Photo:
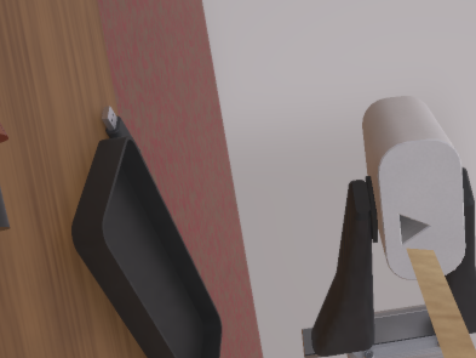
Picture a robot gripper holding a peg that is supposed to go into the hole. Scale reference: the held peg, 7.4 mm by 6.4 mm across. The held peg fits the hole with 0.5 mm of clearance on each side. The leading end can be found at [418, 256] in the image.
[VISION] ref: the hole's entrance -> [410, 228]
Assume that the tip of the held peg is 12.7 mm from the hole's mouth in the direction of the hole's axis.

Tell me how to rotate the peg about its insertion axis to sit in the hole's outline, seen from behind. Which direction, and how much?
Clockwise, 16 degrees

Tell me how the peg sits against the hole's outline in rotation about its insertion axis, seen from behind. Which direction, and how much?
Counterclockwise, 16 degrees

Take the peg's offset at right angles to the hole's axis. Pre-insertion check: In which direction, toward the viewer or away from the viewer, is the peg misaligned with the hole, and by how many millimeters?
Away from the viewer, 1.8 mm

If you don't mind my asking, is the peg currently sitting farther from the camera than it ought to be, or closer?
farther

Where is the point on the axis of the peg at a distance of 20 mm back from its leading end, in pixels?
[433, 295]

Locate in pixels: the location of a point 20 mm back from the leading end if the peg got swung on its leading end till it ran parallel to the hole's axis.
[432, 296]

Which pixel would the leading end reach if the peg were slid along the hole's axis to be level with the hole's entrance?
[410, 234]

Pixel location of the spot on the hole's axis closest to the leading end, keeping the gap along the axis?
[417, 249]
